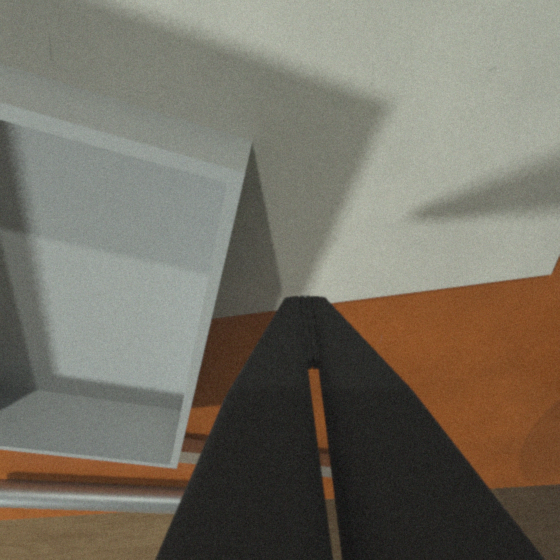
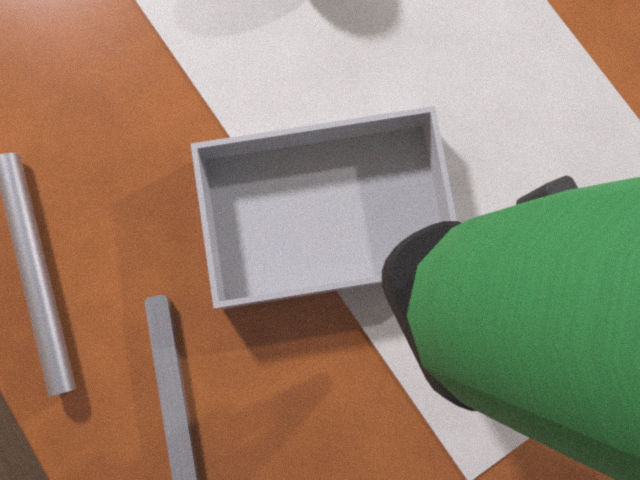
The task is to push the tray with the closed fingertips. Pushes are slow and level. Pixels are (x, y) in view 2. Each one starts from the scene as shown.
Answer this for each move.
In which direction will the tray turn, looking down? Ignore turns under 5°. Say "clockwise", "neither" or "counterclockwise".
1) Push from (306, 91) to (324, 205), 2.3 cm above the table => neither
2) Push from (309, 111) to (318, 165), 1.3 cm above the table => neither
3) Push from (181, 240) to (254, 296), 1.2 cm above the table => counterclockwise
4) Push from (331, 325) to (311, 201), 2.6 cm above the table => clockwise
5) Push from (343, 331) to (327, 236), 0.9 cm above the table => neither
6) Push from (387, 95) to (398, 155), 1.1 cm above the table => clockwise
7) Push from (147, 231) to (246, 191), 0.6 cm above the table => clockwise
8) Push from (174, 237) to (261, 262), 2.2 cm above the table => counterclockwise
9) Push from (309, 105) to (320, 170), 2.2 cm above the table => neither
